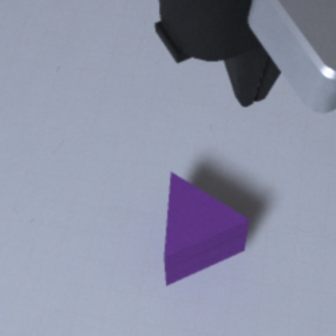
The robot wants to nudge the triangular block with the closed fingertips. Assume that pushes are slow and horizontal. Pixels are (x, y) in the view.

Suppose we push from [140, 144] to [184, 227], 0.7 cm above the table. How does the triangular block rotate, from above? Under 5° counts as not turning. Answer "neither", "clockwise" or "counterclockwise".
neither
